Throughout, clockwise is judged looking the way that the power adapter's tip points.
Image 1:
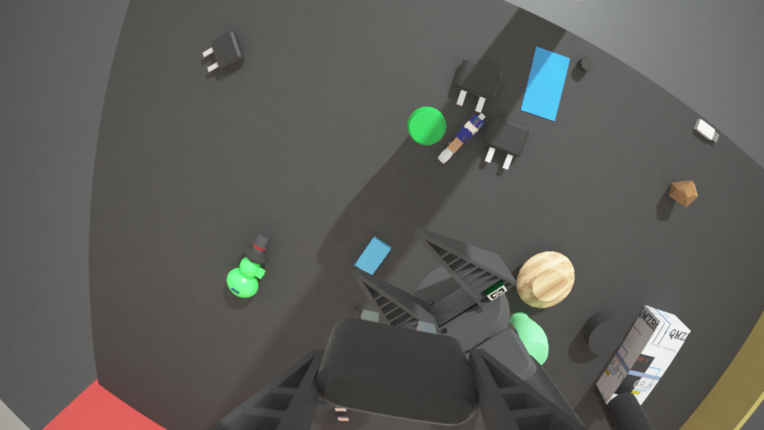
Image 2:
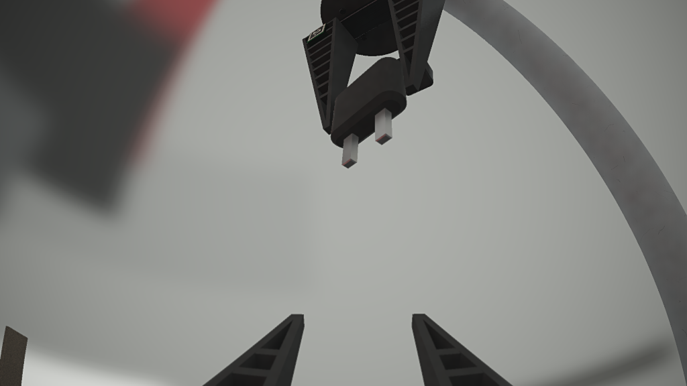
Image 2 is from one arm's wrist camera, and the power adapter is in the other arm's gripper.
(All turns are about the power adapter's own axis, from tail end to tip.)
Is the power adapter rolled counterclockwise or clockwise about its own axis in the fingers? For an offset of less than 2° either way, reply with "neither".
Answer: clockwise

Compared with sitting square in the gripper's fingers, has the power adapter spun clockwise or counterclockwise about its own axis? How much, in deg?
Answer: clockwise, 13°
